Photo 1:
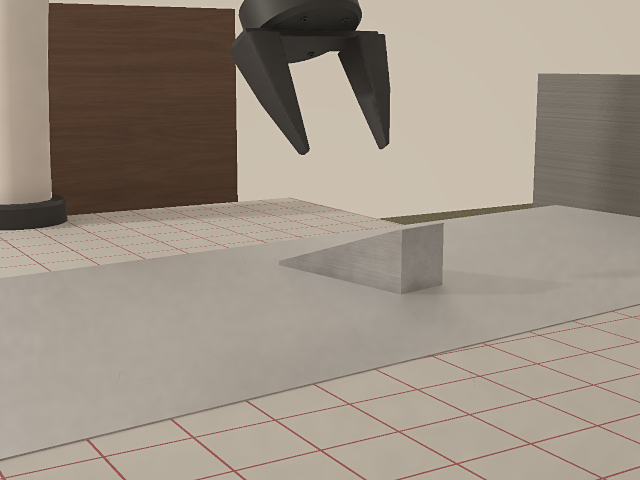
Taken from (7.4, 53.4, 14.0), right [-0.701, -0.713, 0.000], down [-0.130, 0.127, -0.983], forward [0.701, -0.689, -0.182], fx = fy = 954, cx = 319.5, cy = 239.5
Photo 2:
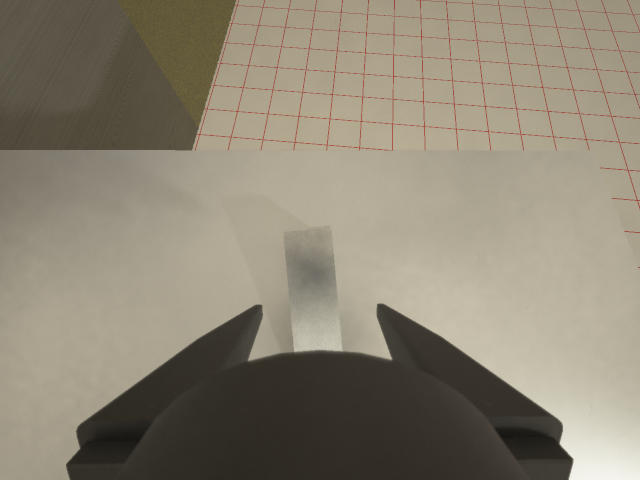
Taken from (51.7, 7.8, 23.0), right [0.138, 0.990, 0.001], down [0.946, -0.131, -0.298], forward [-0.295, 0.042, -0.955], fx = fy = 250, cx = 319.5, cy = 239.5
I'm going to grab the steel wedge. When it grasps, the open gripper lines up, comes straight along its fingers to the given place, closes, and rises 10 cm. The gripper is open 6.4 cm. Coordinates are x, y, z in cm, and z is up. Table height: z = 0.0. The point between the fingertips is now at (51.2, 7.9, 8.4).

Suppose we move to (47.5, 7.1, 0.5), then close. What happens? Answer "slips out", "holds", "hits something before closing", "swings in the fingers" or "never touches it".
holds

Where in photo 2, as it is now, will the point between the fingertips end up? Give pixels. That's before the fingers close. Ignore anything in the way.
(305, 271)

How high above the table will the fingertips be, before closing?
0.5 cm
